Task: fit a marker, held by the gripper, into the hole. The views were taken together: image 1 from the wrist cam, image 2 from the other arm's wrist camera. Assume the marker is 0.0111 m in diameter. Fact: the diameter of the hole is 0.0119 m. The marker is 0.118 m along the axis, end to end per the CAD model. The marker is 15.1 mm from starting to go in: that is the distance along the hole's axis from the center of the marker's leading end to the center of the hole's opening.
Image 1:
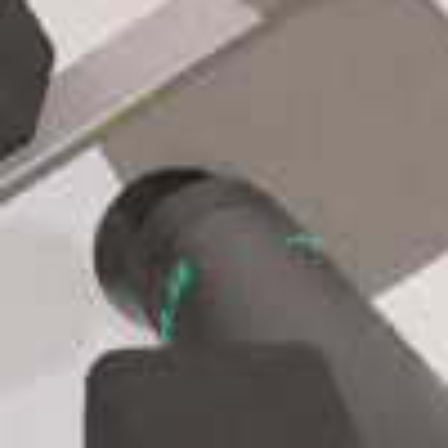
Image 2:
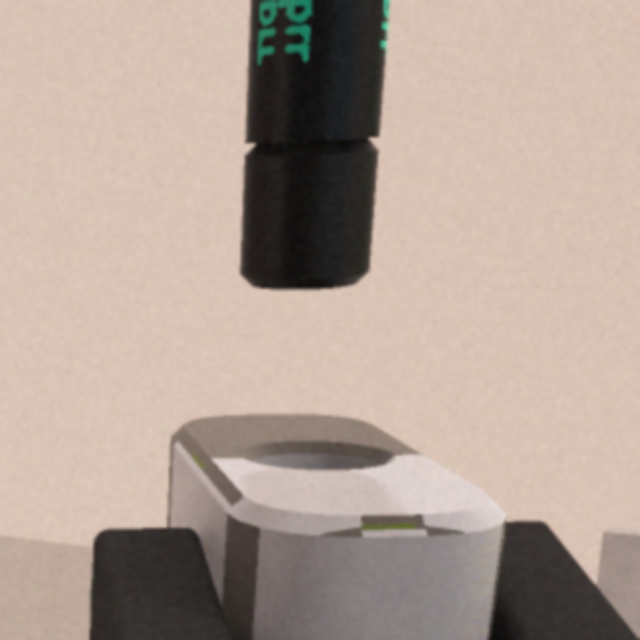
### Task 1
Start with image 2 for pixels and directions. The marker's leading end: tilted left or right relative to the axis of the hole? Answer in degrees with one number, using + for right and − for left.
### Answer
1
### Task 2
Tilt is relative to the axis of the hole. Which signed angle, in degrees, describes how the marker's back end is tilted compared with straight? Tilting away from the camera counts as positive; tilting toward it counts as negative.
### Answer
-2°
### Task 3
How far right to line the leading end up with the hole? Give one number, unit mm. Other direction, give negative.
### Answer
2
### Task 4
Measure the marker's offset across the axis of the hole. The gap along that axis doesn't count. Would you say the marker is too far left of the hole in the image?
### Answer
Yes
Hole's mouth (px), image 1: (179, 253)
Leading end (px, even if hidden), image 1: (213, 260)
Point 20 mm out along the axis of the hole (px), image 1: (231, 310)
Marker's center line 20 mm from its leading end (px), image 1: (258, 323)
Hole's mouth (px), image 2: (316, 454)
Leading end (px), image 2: (303, 283)
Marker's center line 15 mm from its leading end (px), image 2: (313, 98)
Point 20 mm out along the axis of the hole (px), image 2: (335, 225)
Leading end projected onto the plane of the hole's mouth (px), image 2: (290, 453)
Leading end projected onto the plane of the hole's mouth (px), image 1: (175, 221)
